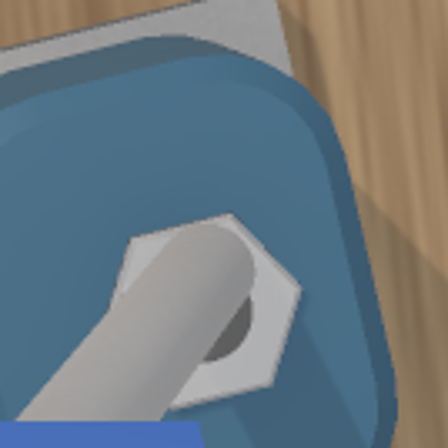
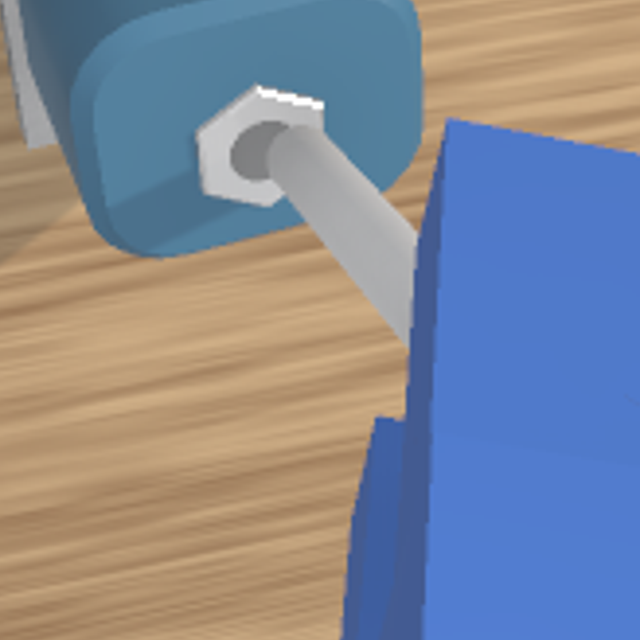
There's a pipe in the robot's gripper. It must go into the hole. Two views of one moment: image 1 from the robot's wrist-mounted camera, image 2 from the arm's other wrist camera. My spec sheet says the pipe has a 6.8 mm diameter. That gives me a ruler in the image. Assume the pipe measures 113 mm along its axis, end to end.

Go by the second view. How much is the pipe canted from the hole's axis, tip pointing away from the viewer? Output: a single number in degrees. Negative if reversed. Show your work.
If it were straight, the pipe would be seen about 41° from end-on
It's seen about 20° from end-on
Its rear end leans 41 - 20 = 21° toward the viewer, so its tip points away from the viewer
Final answer: 21

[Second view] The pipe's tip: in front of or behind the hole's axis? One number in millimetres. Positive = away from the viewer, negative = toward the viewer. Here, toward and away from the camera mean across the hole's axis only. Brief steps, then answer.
Tip at (300, 158), hole at (264, 151)
Gap along the axis ≈ 1.4 mm
Pushed straight in, it lands at (296, 150)
Its miss has a component of 14.7 px away from the viewer
Scale that way ≈ 7.79 px/mm
Offset = 14.7 / 7.79 = 1.9 mm
Final answer: 1.9
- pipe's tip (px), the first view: (207, 269)
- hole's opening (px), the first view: (202, 313)
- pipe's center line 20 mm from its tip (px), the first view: (145, 349)
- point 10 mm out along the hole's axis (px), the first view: (223, 335)
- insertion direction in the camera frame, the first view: [0.00, -0.13, 0.99]
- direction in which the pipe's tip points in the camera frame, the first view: [0.33, -0.25, 0.91]
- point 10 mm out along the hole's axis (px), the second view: (296, 211)
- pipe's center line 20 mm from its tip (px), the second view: (351, 217)
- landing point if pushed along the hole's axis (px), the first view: (205, 267)

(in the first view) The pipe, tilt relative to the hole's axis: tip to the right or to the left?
right
